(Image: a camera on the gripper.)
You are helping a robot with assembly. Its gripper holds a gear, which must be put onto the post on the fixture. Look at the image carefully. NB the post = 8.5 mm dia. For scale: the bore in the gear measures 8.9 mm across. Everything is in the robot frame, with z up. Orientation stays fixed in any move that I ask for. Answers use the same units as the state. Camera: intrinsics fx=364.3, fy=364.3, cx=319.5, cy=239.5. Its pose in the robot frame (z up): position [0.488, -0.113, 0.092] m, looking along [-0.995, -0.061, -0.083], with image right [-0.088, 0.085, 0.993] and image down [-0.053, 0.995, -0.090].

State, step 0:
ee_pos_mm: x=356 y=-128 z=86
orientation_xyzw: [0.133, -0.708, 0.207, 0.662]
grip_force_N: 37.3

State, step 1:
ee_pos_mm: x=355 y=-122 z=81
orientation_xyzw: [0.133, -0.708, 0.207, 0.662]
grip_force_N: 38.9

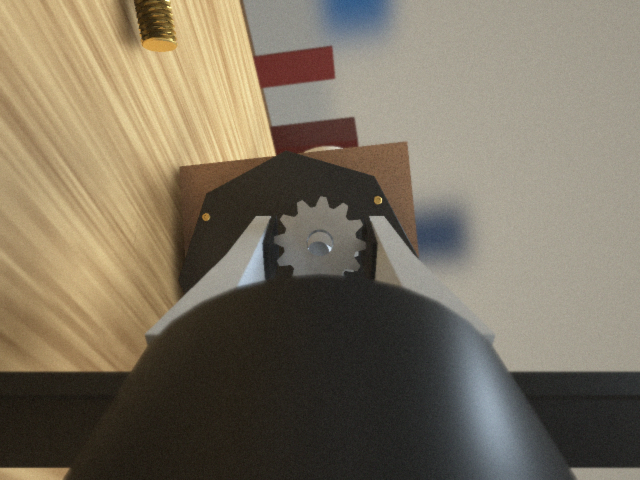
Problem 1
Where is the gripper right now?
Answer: x=355 y=-122 z=81
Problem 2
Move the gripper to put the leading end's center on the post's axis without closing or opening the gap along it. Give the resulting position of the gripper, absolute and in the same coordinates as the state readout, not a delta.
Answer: x=355 y=-119 z=80
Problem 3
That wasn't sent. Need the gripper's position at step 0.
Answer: x=356 y=-128 z=86
